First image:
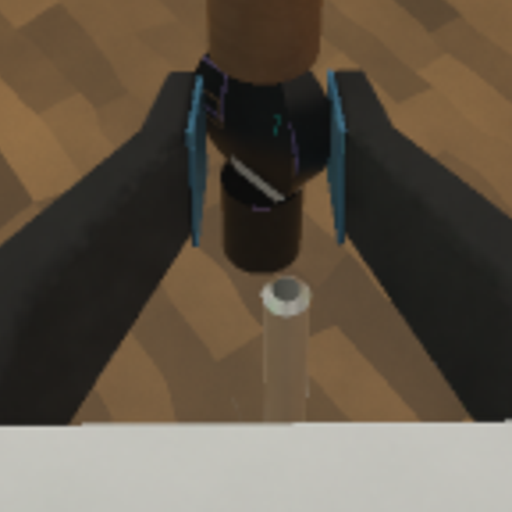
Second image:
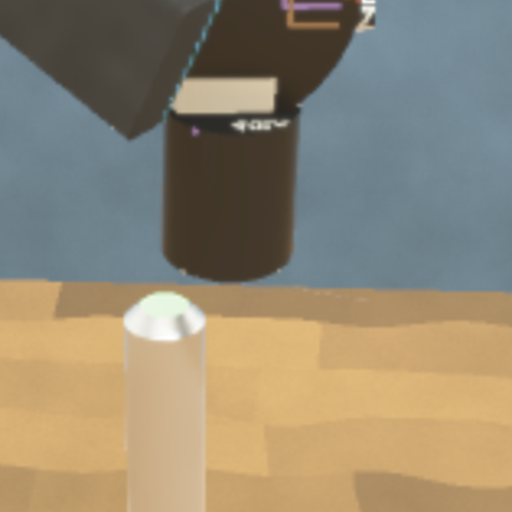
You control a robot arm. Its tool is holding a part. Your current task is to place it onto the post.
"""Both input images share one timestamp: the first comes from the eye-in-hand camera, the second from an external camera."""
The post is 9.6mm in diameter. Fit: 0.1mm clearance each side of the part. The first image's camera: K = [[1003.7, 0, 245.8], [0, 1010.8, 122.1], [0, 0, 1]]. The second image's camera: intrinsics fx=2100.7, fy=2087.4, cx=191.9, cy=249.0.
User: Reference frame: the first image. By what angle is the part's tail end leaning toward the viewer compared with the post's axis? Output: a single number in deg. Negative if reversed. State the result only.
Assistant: -3

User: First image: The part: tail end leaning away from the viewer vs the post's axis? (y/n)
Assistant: yes

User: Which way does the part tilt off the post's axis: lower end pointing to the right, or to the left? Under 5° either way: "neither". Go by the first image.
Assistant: neither

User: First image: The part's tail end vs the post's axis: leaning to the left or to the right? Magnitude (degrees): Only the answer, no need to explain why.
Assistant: 1° right

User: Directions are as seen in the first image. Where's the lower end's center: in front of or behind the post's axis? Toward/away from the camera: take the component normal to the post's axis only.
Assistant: behind
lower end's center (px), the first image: (261, 243)
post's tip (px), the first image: (286, 289)
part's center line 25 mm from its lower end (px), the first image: (262, 153)
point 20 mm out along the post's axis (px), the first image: (286, 226)
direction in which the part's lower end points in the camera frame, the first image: [0.00, 0.72, 0.69]
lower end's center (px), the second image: (226, 249)
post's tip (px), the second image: (164, 304)
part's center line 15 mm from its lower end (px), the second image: (231, 136)
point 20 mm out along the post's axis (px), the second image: (162, 153)
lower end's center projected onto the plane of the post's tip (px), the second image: (226, 303)
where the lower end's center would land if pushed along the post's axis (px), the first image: (262, 266)

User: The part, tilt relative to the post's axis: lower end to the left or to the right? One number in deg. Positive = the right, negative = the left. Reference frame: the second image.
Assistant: -1
